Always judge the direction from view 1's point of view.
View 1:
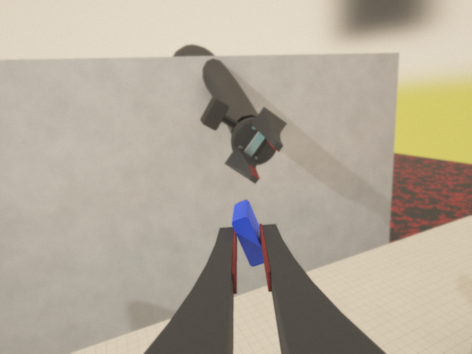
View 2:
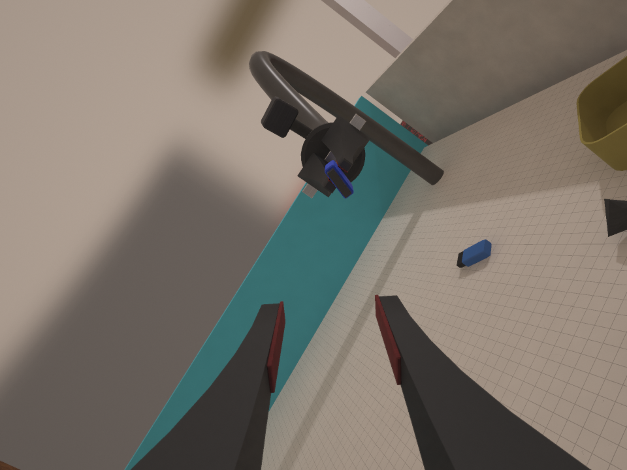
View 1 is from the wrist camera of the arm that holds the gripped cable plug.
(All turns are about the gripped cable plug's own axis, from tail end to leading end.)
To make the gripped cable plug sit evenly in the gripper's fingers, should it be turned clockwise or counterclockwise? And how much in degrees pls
18° clockwise
